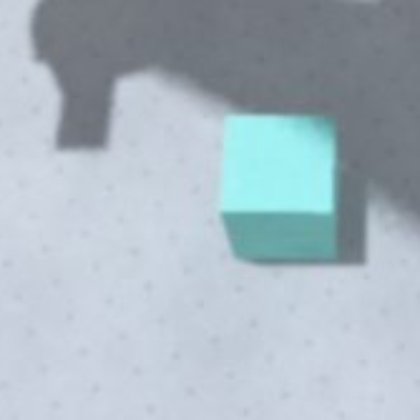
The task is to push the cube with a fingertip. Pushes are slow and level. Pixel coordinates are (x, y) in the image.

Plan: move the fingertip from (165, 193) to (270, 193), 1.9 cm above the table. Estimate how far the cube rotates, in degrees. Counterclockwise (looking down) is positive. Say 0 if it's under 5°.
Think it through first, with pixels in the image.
In the image, it goes mostly right.
The center of mass is at (282, 189).
The push's line passes through the center of mass.
Pushing right, through the center of mass, slides it with almost no turn.
Answer: 0
